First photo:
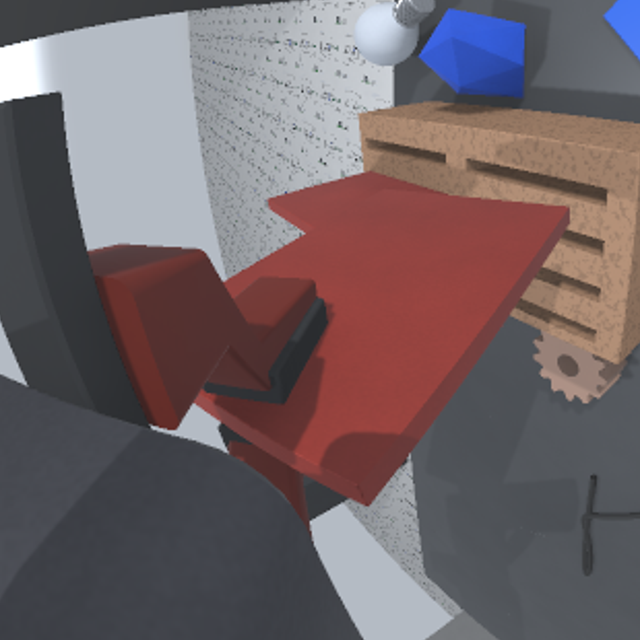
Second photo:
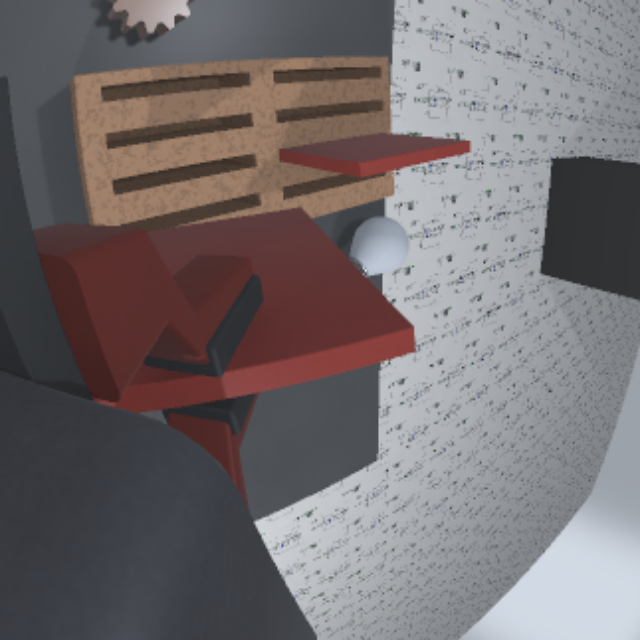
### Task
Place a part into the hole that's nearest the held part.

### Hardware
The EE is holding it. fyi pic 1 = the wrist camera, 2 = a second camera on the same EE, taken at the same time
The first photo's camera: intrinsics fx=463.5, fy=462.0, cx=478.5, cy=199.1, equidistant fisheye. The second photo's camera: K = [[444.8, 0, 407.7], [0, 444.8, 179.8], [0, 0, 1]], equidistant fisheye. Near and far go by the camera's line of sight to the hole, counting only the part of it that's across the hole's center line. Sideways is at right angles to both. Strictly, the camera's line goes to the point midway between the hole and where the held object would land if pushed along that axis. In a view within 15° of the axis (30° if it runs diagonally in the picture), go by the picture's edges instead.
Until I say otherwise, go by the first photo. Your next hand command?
Swing the part's back end 10 degrees toward the top of the picture and 18 degrees to the far side, pivoting on its tip. Move the part 1.4 mm toward the top of the picture. Then guide it straight in.
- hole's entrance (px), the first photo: [528, 179]
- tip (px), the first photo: [469, 204]
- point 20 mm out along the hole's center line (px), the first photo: [488, 193]
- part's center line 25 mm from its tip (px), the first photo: [428, 237]
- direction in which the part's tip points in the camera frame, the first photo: [0.42, -0.34, 0.84]
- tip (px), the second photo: [216, 227]
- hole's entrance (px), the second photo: [193, 214]
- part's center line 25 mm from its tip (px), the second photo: [217, 248]
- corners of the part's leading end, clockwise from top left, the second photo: [131, 233], [301, 206], [302, 220], [134, 247]
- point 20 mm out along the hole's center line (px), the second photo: [209, 225]
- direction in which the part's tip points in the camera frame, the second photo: [-0.42, -0.16, 0.90]
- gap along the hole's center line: 29.4 mm
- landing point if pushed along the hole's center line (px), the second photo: [192, 211]
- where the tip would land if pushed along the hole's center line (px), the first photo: [529, 183]
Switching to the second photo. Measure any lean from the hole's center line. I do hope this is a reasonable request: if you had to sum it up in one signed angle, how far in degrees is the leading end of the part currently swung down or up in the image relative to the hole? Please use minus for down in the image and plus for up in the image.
+12°
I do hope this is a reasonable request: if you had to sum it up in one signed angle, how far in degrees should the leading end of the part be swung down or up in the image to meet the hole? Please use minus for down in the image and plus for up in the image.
-12°
